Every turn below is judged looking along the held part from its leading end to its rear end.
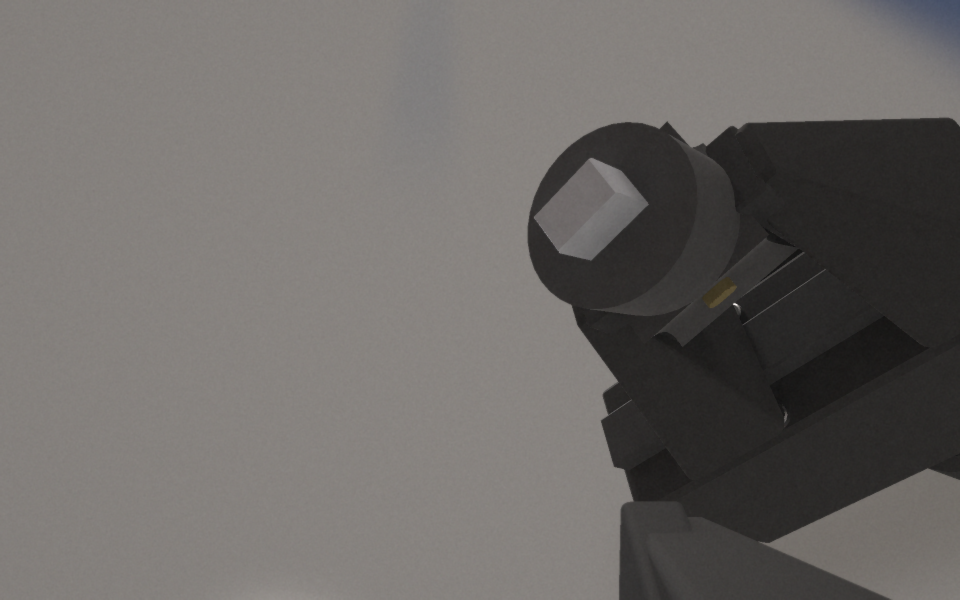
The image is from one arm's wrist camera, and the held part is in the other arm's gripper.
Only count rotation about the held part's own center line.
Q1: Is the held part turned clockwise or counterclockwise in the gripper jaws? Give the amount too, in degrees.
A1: 7 deg counterclockwise
